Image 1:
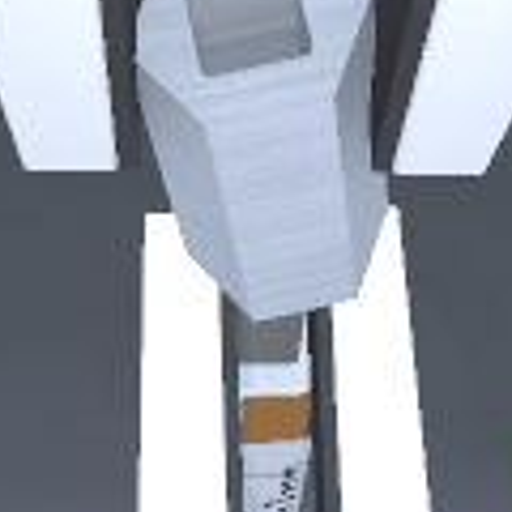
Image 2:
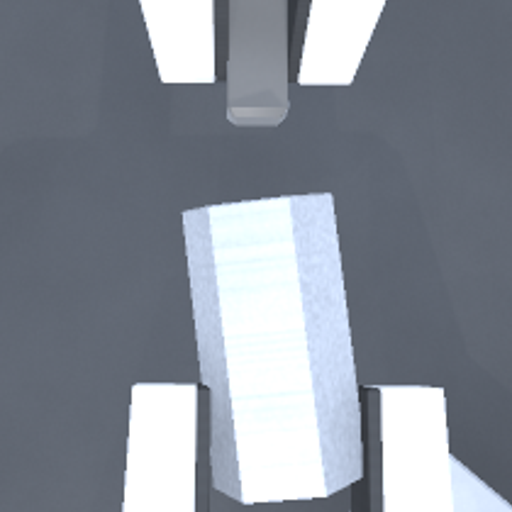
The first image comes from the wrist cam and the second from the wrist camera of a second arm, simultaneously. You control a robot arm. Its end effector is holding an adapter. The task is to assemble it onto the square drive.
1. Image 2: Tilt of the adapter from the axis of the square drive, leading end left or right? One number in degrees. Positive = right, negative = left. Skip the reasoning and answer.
-7

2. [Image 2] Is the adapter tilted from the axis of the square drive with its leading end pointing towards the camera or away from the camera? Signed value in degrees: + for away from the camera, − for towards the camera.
-4

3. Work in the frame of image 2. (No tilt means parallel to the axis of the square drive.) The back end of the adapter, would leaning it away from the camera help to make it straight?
No
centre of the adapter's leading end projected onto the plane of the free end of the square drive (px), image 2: (256, 109)
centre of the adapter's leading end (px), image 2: (256, 202)
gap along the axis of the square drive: 13.8 mm
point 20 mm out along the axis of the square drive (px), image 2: (256, 247)
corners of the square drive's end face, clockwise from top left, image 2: (232, 116), (282, 117), (280, 125), (231, 125)
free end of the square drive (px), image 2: (256, 121)
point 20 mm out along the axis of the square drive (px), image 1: (282, 127)
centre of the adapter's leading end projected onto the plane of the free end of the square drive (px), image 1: (282, 282)
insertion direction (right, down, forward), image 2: [0.01, -0.99, 0.15]
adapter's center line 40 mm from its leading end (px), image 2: (290, 479)
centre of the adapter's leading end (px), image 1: (287, 233)
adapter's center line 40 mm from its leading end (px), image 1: (247, 21)
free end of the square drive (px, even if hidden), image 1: (274, 207)

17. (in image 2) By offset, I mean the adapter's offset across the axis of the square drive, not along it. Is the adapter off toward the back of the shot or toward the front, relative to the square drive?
Toward the front

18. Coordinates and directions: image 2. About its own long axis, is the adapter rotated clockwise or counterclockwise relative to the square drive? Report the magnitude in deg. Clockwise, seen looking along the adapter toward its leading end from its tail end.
counterclockwise, 9°
